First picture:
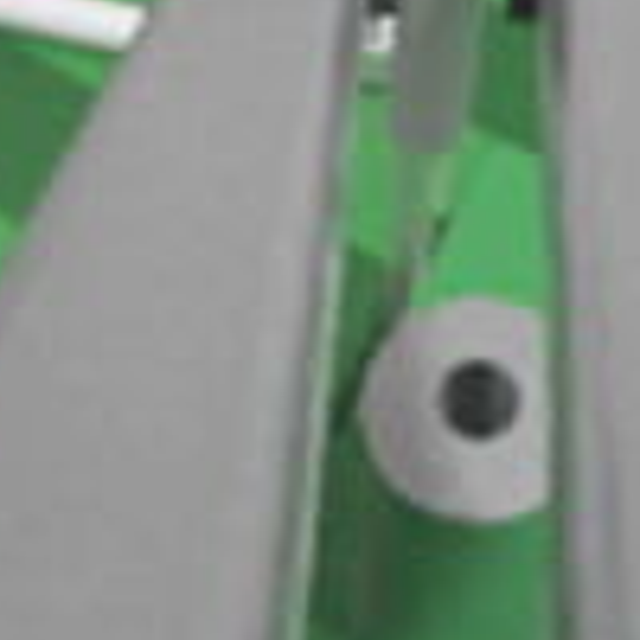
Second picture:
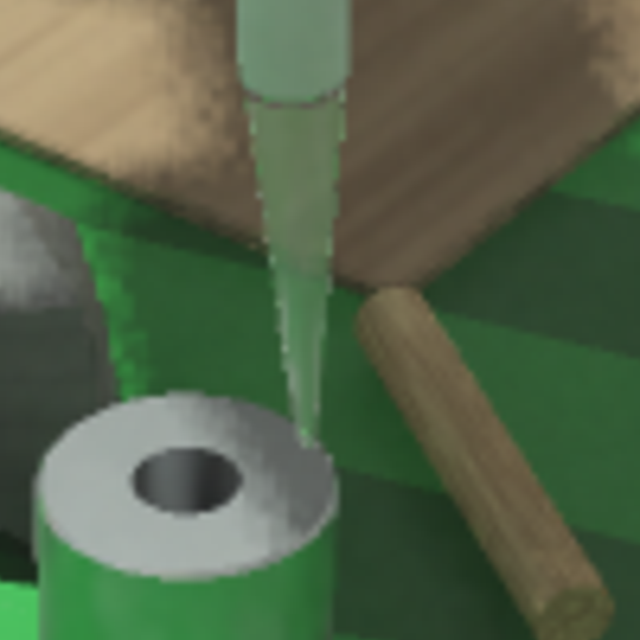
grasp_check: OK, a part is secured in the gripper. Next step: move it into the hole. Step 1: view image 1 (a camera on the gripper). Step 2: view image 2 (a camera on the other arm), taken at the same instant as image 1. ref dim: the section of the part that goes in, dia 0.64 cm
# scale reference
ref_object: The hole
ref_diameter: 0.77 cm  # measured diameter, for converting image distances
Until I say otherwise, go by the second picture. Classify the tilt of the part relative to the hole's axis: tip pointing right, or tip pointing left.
right
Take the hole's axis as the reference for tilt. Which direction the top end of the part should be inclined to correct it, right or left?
It should be inclined to the right.
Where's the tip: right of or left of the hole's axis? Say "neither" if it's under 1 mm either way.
right
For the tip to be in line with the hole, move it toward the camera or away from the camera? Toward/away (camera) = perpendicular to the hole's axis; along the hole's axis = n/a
away
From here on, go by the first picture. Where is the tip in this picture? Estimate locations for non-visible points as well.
[395, 337]
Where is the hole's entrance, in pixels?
[478, 399]
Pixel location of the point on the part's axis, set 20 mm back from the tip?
[414, 190]
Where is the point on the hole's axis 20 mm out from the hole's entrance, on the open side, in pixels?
[491, 252]
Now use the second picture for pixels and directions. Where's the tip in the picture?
[306, 442]
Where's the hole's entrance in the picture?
[186, 480]
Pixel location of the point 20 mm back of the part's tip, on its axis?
[298, 192]
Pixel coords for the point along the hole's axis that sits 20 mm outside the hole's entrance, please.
[189, 237]
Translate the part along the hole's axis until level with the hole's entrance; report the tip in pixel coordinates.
[304, 494]
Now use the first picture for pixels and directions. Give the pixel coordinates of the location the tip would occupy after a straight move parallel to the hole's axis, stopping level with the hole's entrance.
[393, 368]
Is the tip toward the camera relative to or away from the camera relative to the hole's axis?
away
